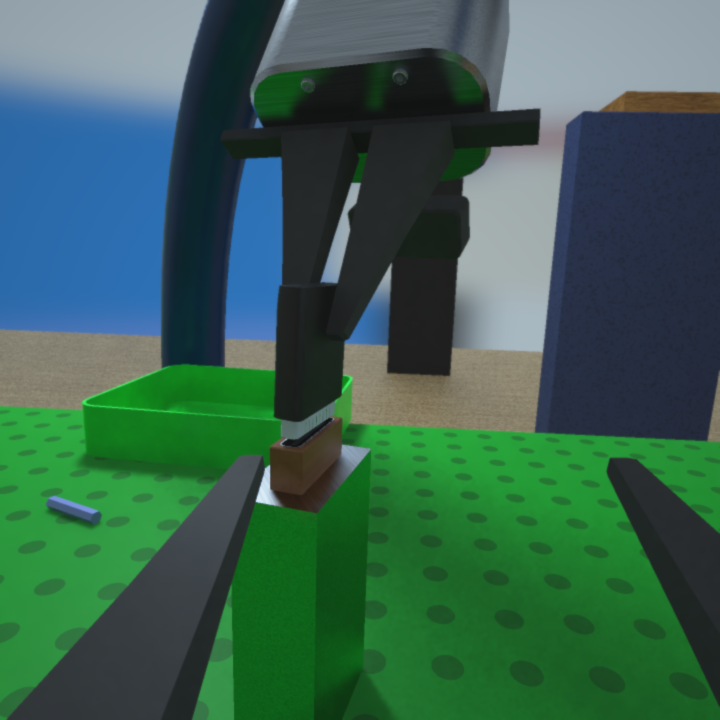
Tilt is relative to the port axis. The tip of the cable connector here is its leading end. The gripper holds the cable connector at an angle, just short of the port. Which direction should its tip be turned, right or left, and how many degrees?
Right, 1.7 degrees
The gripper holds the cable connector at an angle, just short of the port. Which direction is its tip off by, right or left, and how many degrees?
Left, 1.7 degrees
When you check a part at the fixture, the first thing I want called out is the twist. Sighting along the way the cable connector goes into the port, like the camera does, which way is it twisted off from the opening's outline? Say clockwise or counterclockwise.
clockwise
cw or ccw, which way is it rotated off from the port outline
cw
